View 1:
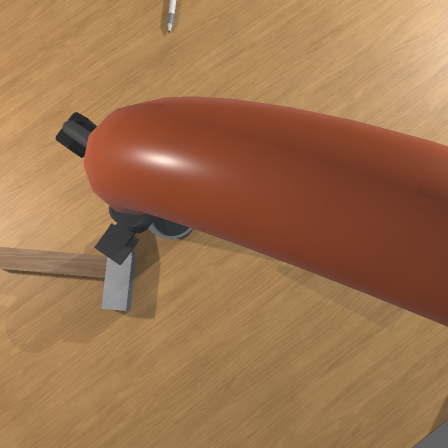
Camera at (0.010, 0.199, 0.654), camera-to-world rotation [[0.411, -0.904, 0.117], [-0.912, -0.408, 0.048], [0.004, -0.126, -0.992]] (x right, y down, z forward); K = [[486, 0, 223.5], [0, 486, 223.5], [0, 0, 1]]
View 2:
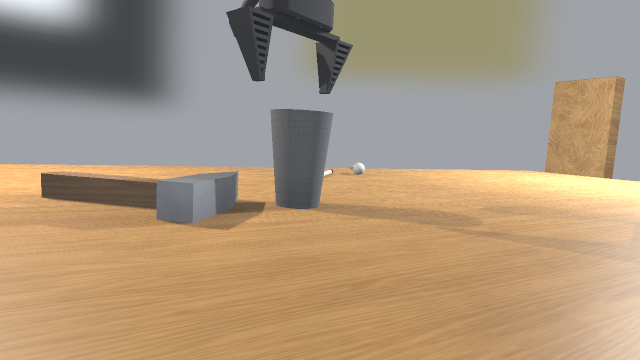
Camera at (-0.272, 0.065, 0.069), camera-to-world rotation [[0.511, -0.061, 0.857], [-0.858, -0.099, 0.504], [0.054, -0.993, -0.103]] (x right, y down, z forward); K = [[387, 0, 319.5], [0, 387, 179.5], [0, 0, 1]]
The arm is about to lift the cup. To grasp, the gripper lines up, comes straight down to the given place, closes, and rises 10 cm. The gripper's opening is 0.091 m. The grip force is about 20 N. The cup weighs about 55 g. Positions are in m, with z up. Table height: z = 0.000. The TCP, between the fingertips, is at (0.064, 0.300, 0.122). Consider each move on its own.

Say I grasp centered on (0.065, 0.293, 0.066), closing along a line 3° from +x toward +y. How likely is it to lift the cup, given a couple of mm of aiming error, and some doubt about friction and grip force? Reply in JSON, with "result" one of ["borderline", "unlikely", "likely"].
{"result": "likely"}

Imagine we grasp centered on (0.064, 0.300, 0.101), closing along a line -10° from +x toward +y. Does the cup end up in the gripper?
No.

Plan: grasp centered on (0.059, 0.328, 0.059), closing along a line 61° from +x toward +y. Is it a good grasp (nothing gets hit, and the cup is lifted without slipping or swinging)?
No.
